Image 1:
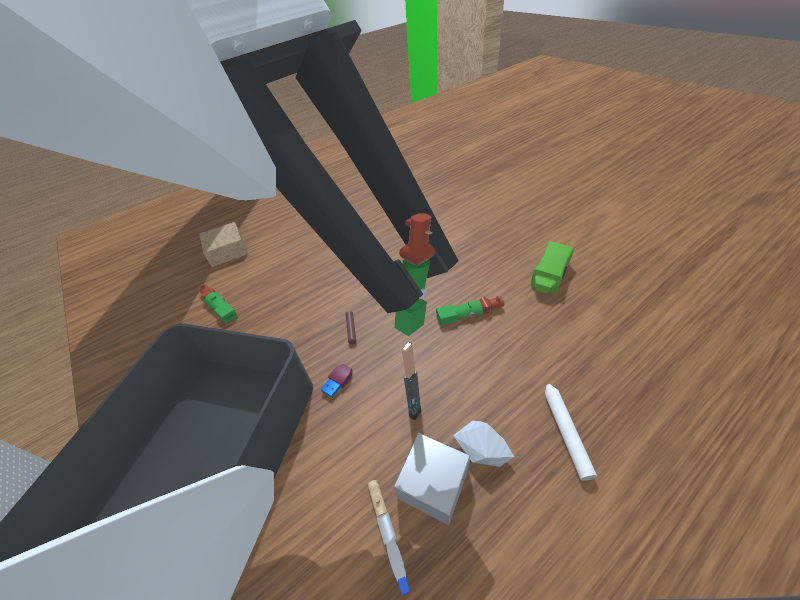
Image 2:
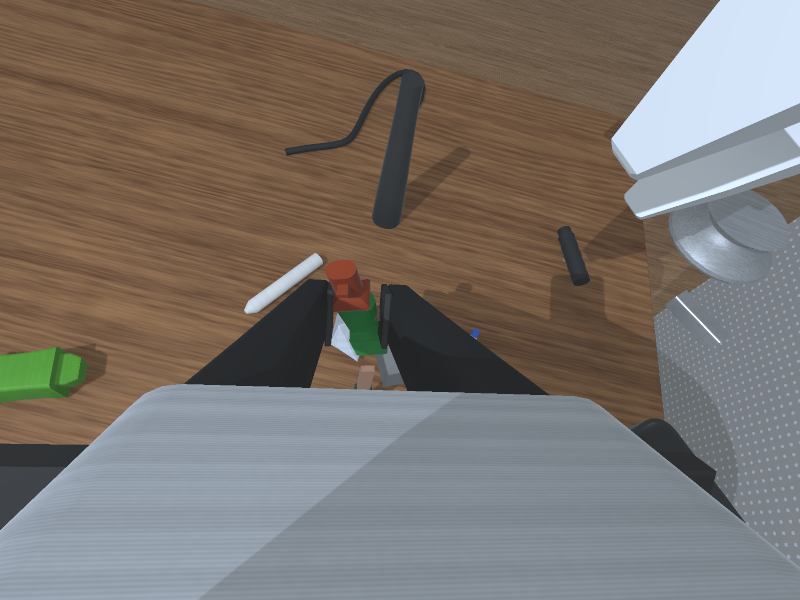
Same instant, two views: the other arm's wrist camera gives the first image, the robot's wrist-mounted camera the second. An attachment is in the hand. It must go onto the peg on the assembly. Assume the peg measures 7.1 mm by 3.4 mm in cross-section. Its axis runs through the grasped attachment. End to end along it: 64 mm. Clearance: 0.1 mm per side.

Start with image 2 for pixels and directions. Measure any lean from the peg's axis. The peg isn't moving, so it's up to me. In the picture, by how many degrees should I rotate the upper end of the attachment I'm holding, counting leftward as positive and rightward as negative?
-14°

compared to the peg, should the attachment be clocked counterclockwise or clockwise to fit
counterclockwise

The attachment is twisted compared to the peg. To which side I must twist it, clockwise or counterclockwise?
Counterclockwise

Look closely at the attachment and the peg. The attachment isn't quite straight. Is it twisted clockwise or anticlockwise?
clockwise

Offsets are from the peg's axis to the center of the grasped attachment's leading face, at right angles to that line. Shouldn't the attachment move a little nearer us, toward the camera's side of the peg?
Yes

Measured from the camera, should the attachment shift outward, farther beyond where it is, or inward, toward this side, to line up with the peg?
Inward

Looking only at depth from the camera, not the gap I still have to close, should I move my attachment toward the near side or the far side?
Toward the near side.

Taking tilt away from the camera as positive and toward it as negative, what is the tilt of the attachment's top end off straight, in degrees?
-4°

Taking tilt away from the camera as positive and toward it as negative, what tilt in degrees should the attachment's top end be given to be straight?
+4°

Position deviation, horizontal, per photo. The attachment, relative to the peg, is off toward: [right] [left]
Left

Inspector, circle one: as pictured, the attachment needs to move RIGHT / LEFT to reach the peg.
Right

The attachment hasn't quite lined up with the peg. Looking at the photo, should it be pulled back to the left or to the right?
It should be pulled back to the right.
